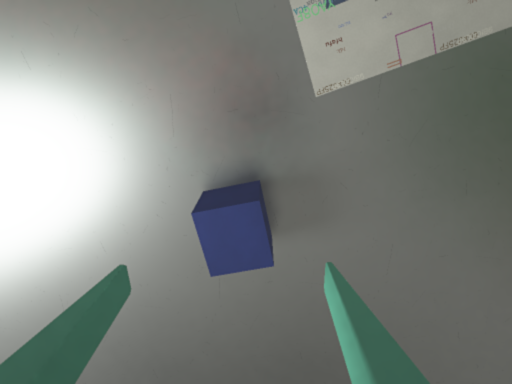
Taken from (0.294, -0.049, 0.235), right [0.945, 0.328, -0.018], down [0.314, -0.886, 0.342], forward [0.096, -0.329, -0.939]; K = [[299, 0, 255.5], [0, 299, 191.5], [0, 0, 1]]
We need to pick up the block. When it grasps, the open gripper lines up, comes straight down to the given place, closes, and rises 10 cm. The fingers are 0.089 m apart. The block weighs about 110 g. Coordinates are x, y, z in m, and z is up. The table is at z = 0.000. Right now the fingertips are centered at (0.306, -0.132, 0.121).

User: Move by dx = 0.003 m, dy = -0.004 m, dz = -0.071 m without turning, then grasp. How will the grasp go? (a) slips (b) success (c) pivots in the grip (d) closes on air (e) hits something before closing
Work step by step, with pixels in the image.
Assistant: Open fingertips: (175, 219) and (306, 217)
Their height above the table: 0.049 m
Way in: clear.
Between the pads: nothing. They close 0.004 m short of it.
Answer: d
